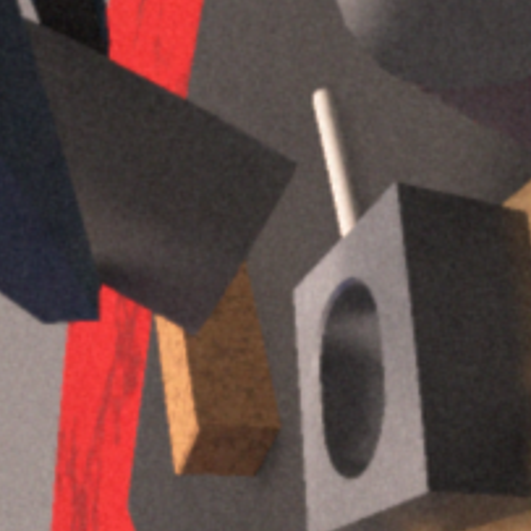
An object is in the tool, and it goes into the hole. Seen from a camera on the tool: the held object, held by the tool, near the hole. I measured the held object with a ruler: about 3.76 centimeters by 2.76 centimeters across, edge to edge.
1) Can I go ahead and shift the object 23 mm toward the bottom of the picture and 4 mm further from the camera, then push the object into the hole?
Not yet. Swing the object's back end 25 deg toward the bottom of the picture and 12 deg nearer to the camera, pivoting on its leading end. Roll it 3 deg anticlockwise, as seen from its back end. Then make that move, and push it straight in.

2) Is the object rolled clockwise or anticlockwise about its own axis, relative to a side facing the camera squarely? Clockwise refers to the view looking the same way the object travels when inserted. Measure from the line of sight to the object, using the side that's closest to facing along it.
Anticlockwise
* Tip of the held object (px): (245, 247)
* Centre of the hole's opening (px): (346, 379)
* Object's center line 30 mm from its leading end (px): (98, 165)
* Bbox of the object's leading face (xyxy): [194, 164, 297, 335]
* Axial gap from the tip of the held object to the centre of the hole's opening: 24 mm
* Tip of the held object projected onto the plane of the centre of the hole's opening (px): (367, 264)
